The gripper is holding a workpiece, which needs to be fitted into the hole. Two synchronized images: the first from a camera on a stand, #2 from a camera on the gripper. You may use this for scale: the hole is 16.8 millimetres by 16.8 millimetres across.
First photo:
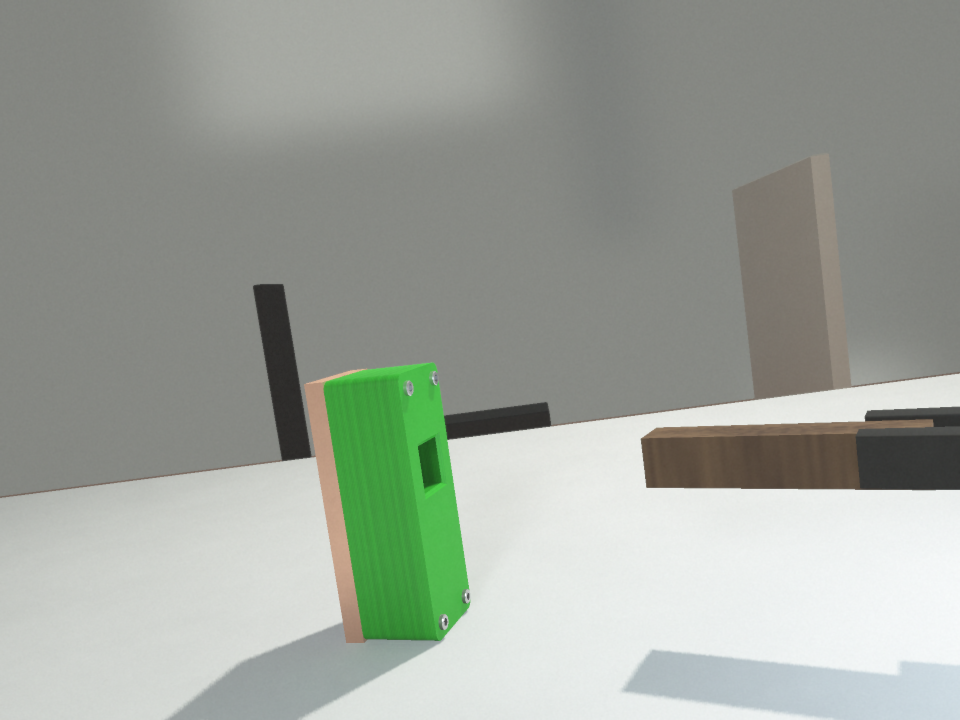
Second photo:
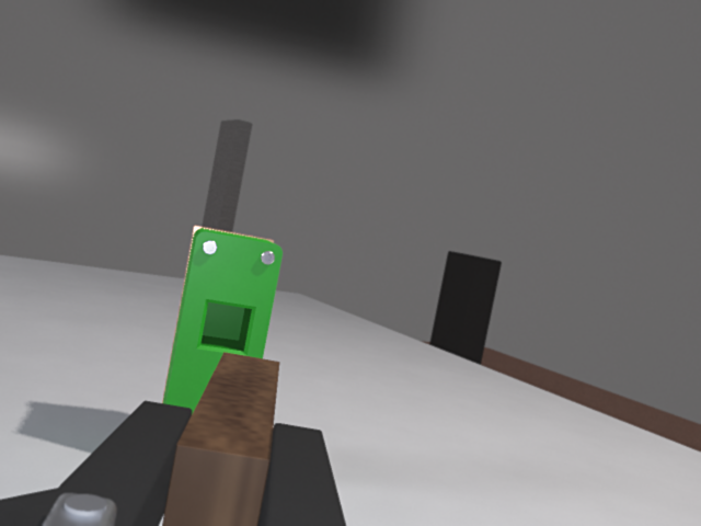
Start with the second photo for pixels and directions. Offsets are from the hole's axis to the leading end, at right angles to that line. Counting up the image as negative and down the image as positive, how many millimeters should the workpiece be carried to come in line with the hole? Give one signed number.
-1.7 mm
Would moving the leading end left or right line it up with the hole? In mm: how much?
0.5 mm right
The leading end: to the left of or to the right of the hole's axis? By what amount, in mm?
0.5 mm left
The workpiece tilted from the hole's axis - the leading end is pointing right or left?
Right
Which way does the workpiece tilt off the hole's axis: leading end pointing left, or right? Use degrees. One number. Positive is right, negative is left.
10
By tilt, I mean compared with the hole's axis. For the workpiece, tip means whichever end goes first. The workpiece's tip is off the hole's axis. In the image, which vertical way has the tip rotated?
Down
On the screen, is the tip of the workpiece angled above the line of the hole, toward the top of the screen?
No
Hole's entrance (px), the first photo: (432, 464)
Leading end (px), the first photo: (651, 457)
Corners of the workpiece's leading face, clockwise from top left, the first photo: (640, 438), (656, 427), (661, 474), (646, 487)
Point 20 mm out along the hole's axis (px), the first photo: (486, 461)
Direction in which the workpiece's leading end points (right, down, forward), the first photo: [-0.86, 0.06, 0.51]
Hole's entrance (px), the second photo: (226, 327)
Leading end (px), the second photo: (246, 384)
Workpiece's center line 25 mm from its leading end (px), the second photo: (239, 408)
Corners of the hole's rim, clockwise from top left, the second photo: (208, 302), (252, 309), (244, 352), (200, 346)
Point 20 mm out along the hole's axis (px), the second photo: (231, 338)
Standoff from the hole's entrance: 76.0 mm
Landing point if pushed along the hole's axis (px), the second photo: (225, 332)
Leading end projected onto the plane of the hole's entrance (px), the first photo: (433, 469)
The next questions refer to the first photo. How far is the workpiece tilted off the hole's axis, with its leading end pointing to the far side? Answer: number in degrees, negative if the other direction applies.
10
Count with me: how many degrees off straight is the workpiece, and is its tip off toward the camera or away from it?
10 degrees, away from the camera.
